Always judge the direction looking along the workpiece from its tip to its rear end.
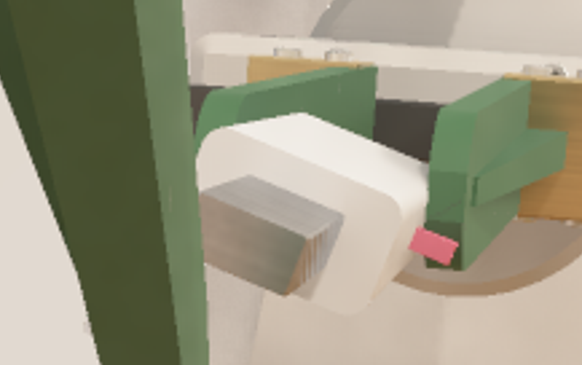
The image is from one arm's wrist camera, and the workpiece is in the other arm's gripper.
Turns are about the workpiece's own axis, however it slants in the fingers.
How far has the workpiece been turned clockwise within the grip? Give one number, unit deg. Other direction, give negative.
18
